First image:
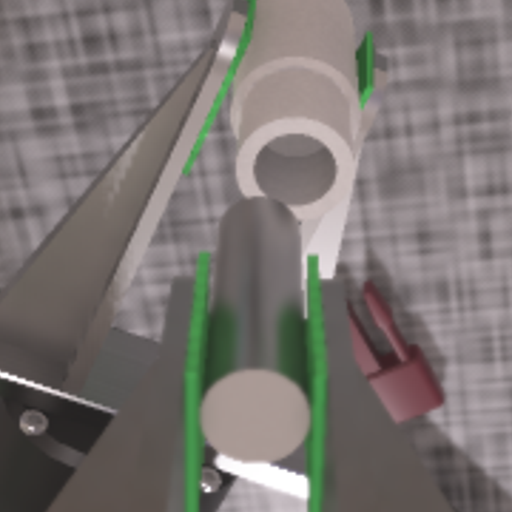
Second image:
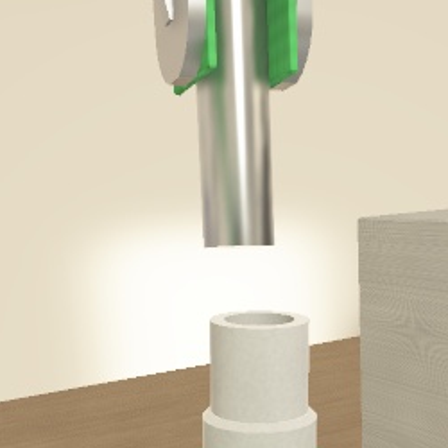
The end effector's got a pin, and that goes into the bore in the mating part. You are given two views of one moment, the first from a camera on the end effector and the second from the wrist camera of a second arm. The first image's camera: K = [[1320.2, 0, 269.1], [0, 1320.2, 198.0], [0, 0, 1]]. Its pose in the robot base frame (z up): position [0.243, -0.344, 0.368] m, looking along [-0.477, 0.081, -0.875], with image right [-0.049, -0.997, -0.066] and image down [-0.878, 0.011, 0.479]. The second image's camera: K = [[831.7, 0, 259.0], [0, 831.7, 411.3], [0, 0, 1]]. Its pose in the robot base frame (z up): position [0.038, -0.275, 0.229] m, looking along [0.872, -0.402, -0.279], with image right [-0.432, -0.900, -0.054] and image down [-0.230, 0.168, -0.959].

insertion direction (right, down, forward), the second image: [0.00, 0.96, 0.29]

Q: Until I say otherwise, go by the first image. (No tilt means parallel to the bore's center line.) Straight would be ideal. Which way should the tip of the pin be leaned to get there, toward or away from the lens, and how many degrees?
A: Toward the lens, 8°
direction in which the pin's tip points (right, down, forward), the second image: [0.04, 0.99, 0.16]
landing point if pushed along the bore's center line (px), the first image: (261, 189)
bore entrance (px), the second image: (259, 318)
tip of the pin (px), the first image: (258, 235)
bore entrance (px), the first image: (295, 170)
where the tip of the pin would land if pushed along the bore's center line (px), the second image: (239, 324)

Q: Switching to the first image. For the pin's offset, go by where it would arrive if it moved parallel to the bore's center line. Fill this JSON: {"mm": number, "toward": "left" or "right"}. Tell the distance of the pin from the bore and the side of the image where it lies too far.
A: {"mm": 4.6, "toward": "left"}

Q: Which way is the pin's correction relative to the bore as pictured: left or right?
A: Right
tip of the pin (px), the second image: (239, 247)
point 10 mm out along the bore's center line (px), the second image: (259, 256)
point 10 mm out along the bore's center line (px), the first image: (294, 207)
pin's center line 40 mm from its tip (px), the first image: (255, 391)

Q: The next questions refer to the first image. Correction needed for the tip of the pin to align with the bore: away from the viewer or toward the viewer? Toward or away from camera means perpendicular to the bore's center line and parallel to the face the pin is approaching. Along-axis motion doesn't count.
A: toward

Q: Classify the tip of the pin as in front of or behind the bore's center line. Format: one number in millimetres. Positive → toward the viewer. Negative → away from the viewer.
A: -3.2
